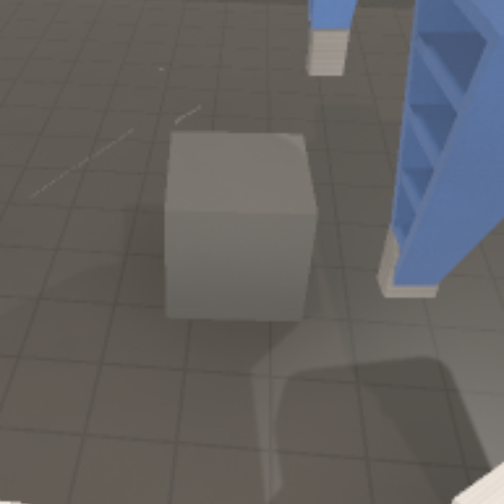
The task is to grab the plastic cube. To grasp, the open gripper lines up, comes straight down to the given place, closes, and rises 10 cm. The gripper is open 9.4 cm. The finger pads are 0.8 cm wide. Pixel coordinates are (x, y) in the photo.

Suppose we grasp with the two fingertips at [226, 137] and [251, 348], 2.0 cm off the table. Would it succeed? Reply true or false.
true
